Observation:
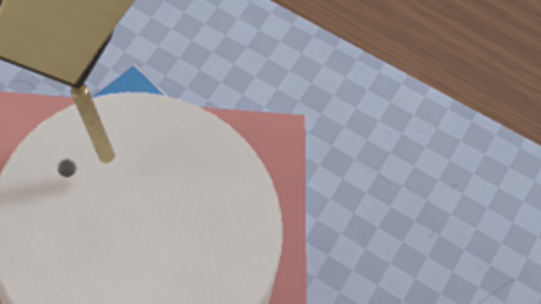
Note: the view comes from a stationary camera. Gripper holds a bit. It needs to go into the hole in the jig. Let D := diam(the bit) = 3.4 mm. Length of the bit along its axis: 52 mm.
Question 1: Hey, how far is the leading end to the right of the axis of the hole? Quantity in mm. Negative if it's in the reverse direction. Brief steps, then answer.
Leading end at (107, 156), hole at (66, 167)
Gap along the axis ≈ 7.1 mm
Pushed straight in, it lands at (107, 172)
Its miss has a component of 40.5 px to the right
Scale that way ≈ 4.92 px/mm
Offset = 40.5 / 4.92 = 8.2 mm
Answer: 8.2
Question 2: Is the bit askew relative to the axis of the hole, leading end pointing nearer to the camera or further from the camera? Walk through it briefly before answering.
Leading end at (107, 156)
20 mm back along its center line: (83, 99)
If it were straight, that would be at (106, 107)
The difference has a component of 10.4 px further from the camera
At about 4.73 px/mm, that's 10.4 / 4.73 = 2.2 mm
Its upper end leans asin(2.2 / 20) = 6° that way, so its leading end points nearer to the camera
Answer: nearer
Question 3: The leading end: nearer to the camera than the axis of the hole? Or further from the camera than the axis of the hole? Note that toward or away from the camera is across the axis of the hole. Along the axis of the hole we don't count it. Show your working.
Leading end at (107, 156), hole at (66, 167)
Gap along the axis ≈ 7.1 mm
Pushed straight in, it lands at (107, 172)
Its miss has a component of 7.0 px nearer to the camera
Scale that way ≈ 4.5 px/mm
Offset = 7.0 / 4.5 = 1.6 mm
Answer: nearer
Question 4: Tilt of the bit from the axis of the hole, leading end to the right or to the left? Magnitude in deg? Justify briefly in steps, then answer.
Leading end at (107, 156)
20 mm back along its center line: (83, 99)
If it were straight, that would be at (106, 107)
The difference has a component of 22.9 px to the left
At about 5.35 px/mm, that's 22.9 / 5.35 = 4.3 mm
Its upper end leans asin(4.3 / 20) = 12° that way, so its leading end points to the right
Answer: 12° right
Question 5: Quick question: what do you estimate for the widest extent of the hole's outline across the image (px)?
19
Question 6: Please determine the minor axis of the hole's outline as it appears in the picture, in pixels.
17
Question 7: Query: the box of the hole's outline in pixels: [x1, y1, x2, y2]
[57, 158, 76, 176]
